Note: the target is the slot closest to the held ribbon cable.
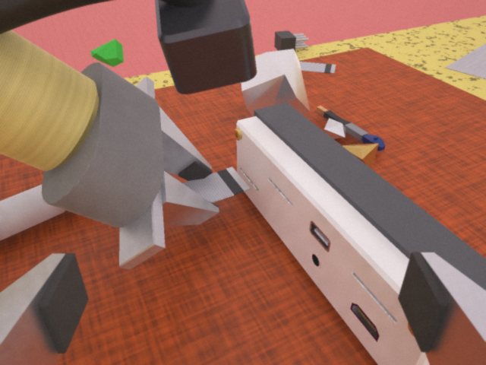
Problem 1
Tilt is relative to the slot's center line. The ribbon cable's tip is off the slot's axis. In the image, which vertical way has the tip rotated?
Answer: Up

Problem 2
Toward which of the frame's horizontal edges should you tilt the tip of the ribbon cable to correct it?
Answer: Toward the bottom edge

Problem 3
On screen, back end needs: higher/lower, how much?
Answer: Higher, 2°

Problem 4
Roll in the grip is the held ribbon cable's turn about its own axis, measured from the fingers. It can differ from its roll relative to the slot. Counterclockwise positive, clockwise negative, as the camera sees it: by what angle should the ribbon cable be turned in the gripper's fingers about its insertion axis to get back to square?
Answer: -16°

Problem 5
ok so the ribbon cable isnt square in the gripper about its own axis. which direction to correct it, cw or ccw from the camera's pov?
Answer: cw

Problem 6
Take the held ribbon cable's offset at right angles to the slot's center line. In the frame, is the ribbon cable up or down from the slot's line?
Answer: It's up from the line in the frame.
